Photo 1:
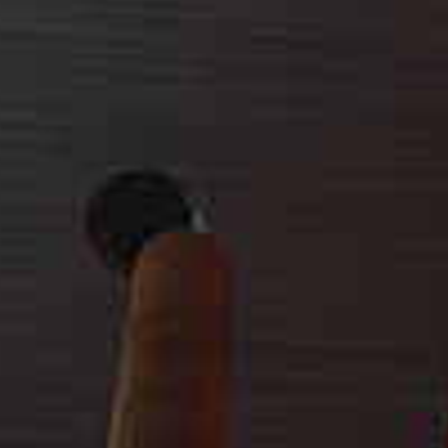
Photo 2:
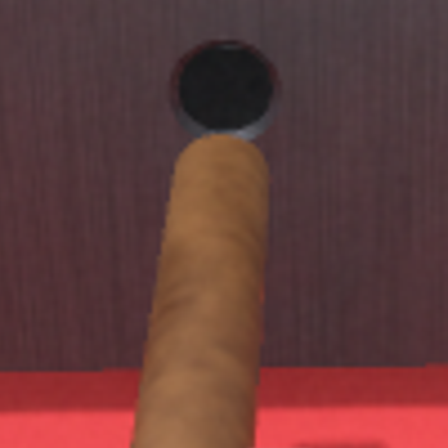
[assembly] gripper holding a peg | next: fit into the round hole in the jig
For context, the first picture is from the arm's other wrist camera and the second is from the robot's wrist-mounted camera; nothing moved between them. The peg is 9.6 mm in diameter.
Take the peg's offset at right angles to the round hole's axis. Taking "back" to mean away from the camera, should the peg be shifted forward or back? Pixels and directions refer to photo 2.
forward

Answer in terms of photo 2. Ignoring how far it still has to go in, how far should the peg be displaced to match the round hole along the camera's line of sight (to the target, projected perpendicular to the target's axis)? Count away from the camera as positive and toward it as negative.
-5 mm

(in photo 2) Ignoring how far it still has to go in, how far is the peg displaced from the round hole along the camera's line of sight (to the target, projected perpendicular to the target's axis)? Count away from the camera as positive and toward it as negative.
+5 mm
